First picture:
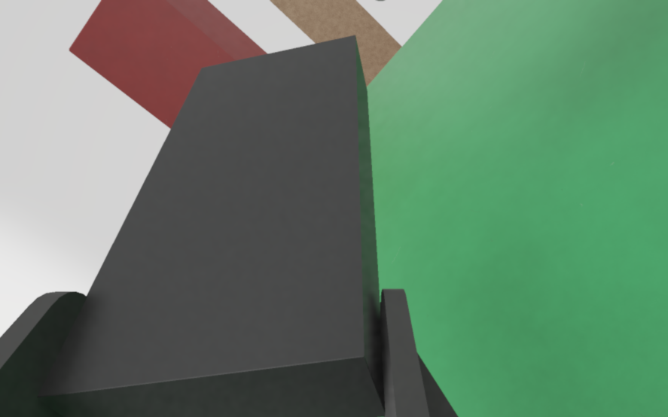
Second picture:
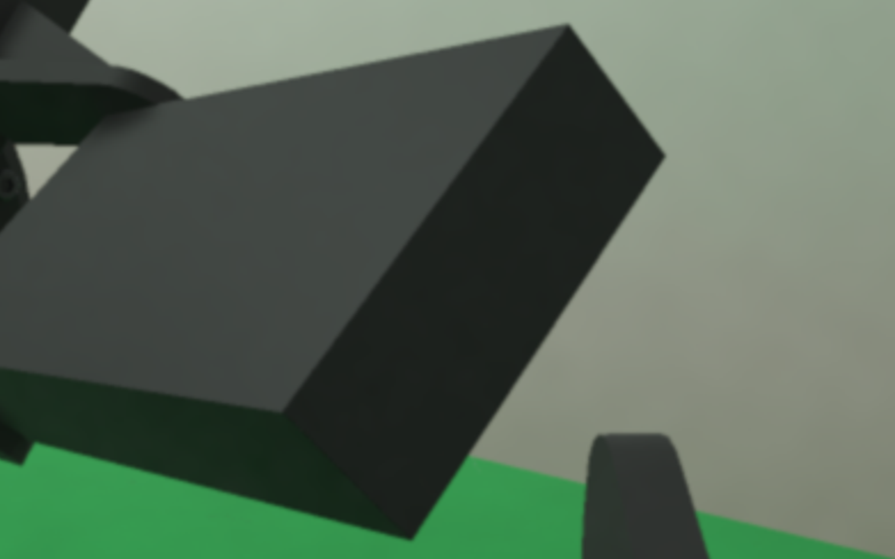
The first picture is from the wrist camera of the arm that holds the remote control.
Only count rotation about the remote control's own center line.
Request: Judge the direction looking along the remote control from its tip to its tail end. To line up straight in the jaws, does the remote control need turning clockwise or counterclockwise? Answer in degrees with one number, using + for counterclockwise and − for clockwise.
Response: 12
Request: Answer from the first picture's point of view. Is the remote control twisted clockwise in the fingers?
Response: no
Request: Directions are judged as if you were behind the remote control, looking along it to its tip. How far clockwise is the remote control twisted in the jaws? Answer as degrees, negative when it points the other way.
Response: -12
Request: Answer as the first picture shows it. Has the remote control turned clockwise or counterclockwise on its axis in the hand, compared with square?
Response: counterclockwise
